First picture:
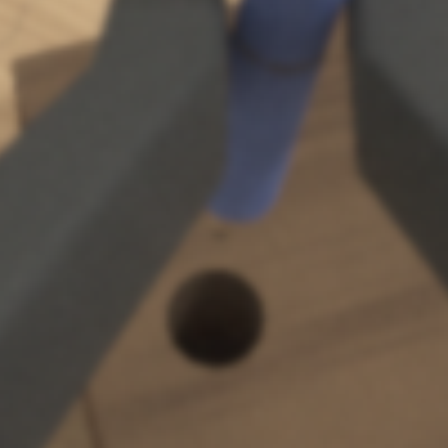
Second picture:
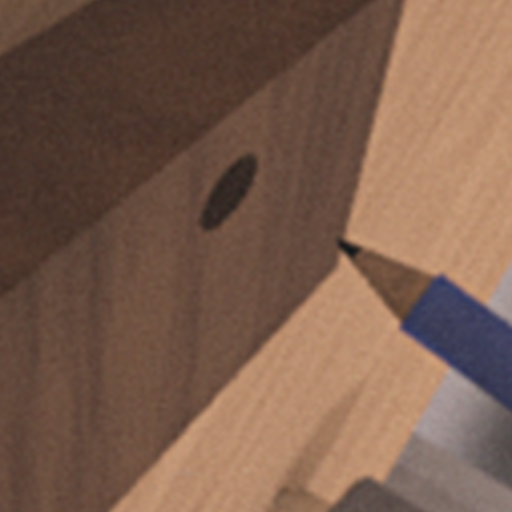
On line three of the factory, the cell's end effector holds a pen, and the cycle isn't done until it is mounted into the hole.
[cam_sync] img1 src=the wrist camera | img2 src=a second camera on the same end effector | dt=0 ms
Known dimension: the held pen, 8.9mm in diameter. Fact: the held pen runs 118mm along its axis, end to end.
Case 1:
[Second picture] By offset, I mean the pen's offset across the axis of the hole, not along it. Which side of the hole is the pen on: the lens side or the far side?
the far side
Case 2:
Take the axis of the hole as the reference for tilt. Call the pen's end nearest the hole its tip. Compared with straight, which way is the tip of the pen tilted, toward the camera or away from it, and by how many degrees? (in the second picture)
Toward the camera, 2°
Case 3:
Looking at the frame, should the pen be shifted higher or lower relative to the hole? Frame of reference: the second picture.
Lower
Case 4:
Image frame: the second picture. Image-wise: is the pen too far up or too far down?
Too far up
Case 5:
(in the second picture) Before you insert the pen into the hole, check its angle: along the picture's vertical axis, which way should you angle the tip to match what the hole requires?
Down
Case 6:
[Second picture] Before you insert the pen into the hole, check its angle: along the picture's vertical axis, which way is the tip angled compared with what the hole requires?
Up
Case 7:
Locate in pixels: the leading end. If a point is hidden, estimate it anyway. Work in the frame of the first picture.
(219, 234)
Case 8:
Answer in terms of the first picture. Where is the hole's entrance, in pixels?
(215, 317)
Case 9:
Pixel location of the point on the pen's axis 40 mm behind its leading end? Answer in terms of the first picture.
(275, 50)
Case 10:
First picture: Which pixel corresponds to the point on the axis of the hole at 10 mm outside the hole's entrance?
(217, 280)
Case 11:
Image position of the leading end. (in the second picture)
(338, 240)
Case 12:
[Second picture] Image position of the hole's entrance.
(229, 192)
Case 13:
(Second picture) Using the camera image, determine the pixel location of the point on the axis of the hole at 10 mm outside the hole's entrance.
(297, 232)
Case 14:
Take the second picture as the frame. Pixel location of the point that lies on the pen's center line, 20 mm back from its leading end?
(464, 333)
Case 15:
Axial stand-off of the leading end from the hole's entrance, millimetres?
14.3 mm
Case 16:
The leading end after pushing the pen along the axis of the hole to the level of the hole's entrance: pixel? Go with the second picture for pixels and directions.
(243, 184)
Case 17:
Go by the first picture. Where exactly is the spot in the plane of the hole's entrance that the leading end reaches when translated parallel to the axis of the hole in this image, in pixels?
(216, 290)
